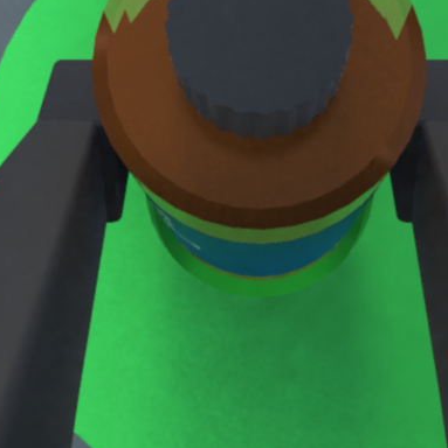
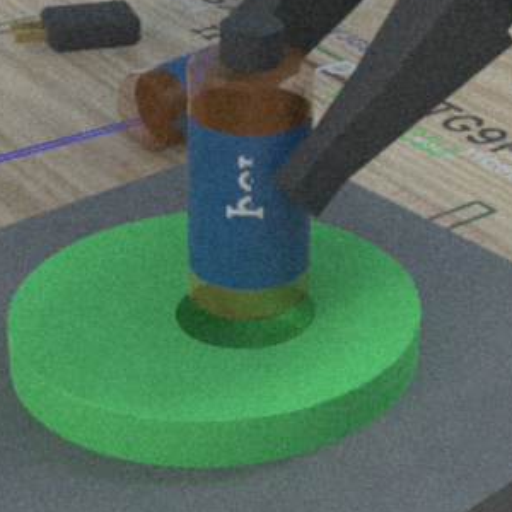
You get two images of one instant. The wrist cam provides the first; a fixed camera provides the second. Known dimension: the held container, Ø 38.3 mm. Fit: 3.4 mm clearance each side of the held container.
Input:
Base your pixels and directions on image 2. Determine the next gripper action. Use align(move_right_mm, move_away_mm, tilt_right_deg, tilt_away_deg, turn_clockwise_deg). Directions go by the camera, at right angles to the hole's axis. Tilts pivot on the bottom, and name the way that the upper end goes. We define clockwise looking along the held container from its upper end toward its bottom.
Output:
align(-0.9, -0.6, 0, 0, 0)
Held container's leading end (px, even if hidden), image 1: (259, 178)
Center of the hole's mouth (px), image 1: (259, 179)
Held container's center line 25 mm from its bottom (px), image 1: (259, 153)
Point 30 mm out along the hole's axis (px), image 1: (260, 149)
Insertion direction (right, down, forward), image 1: [0.00, 0.31, 0.95]
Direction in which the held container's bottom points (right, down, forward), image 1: [0.00, 0.31, 0.95]
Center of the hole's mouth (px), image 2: (246, 311)
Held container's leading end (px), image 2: (249, 292)
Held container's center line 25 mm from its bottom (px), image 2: (249, 225)
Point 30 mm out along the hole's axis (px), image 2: (246, 231)
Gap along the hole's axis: 6.9 mm
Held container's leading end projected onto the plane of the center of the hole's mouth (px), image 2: (248, 310)
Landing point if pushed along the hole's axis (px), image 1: (259, 184)
